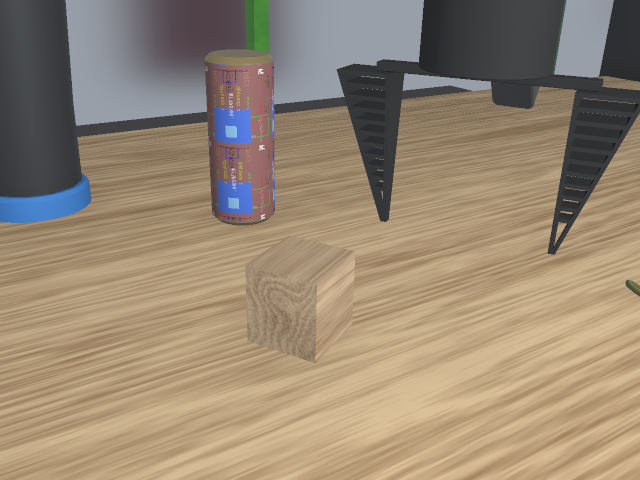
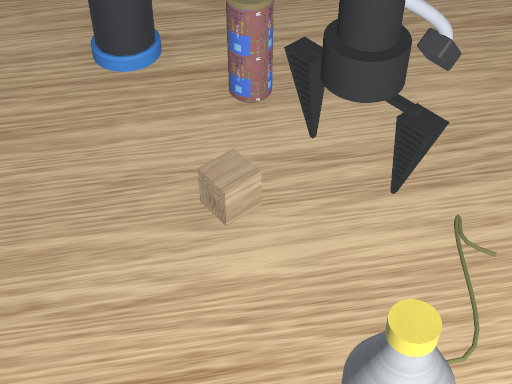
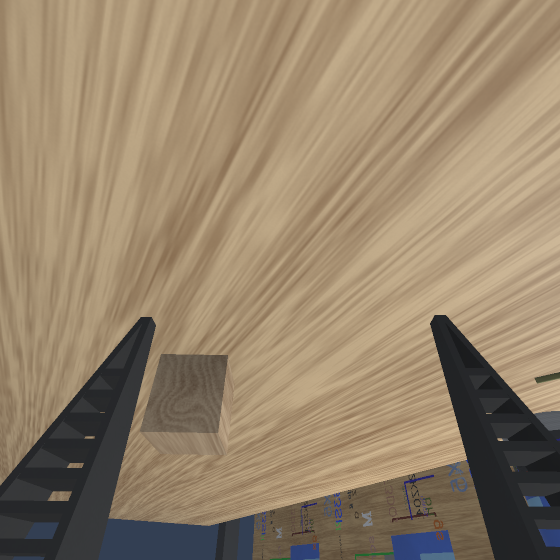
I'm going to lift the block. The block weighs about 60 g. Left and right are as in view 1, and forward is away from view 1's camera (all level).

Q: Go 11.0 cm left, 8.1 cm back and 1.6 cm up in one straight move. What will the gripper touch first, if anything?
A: Nothing
